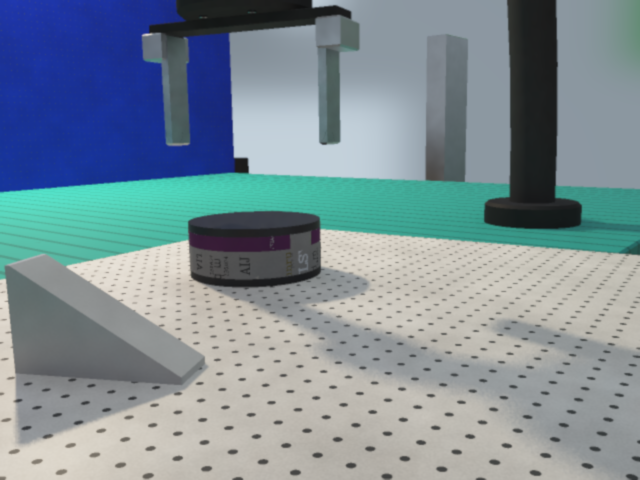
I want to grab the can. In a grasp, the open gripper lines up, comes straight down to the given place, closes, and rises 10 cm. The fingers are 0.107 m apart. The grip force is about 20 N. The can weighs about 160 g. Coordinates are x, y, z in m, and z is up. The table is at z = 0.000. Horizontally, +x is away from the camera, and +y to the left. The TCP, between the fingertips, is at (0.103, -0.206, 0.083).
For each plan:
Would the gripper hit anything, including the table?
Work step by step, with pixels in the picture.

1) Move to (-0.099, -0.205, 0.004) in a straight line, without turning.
Path of the gripper's tip: (249, 144) to (191, 387)
Height above the table: 0.083 m to 0.004 m
After 0.186 m, a finger hits the wedge at (80, 278).
Answer: Yes
